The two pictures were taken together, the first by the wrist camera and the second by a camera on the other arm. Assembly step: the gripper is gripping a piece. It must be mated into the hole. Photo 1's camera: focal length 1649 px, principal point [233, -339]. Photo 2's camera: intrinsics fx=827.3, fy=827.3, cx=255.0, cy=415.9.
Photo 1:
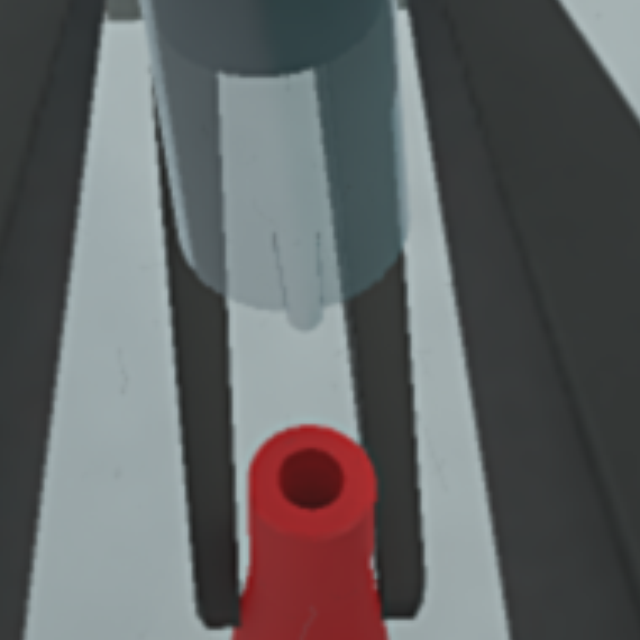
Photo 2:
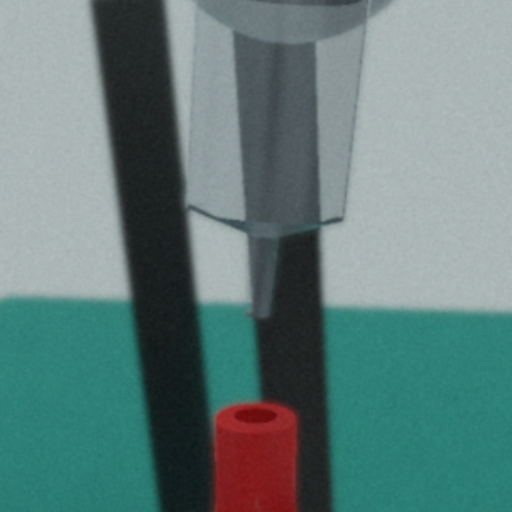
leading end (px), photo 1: [305, 316]
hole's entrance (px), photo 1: [311, 478]
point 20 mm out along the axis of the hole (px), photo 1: [311, 342]
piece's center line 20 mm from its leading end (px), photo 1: [288, 170]
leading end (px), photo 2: [256, 315]
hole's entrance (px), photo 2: [255, 415]
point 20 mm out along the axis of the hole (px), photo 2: [255, 287]
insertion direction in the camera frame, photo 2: [0.00, 0.93, 0.36]
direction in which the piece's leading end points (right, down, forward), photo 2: [-0.08, 0.94, 0.34]
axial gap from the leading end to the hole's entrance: 17.2 mm
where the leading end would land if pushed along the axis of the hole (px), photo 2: [256, 428]
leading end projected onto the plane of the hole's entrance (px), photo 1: [305, 431]

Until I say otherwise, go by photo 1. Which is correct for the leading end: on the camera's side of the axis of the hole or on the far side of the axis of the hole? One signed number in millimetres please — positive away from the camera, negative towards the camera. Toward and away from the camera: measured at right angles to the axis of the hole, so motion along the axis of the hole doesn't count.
5.3

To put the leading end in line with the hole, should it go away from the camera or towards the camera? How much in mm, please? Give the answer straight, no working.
5.3 mm towards

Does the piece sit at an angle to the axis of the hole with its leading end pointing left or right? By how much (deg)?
5° right

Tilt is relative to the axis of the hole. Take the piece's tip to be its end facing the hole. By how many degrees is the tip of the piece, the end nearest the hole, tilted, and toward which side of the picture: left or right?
5° to the right

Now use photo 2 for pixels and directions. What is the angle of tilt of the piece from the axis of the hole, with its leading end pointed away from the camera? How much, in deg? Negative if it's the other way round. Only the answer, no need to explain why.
-1

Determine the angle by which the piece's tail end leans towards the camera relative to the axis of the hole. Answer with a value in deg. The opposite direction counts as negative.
-1
